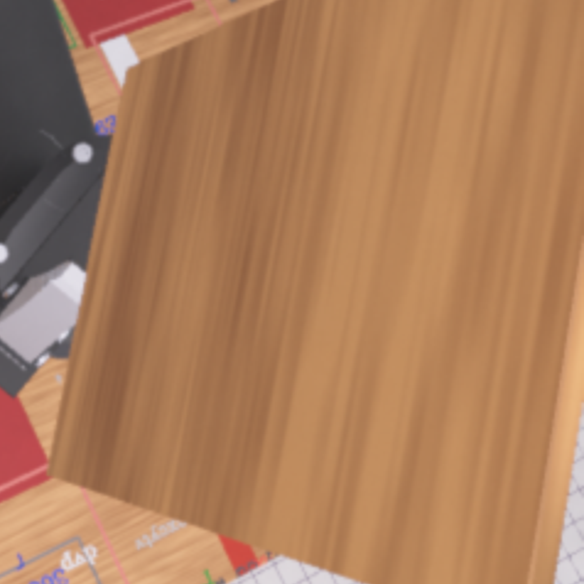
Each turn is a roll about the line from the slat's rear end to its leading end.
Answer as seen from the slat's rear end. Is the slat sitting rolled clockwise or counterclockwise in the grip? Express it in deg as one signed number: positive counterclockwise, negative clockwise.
-10.7
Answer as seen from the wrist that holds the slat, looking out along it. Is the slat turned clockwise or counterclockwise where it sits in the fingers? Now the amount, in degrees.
clockwise, 10.7°
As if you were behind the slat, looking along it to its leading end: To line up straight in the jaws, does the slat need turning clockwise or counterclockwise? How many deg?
counterclockwise, 10.7°
